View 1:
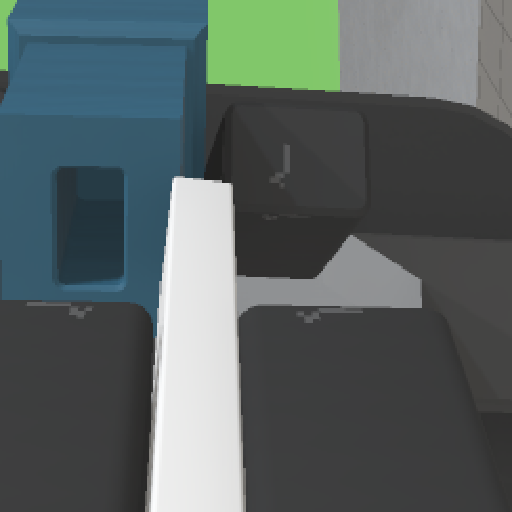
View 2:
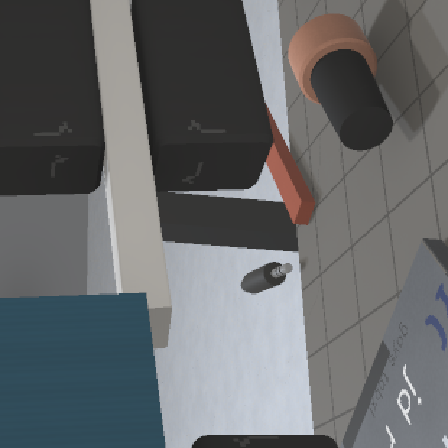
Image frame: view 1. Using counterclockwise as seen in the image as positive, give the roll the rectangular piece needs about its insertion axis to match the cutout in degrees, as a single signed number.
5

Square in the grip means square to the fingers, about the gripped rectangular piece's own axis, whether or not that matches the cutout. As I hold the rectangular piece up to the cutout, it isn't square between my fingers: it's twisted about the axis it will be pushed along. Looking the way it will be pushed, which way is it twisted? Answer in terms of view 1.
Clockwise

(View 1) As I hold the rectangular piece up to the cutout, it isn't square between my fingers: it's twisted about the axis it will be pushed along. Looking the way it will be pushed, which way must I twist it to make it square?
Counterclockwise

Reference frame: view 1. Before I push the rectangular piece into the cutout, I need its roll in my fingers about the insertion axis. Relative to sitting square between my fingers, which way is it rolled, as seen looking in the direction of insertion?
Clockwise

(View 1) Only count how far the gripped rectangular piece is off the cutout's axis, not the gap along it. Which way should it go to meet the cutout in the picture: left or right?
Left

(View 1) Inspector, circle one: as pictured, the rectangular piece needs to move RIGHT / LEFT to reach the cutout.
Left
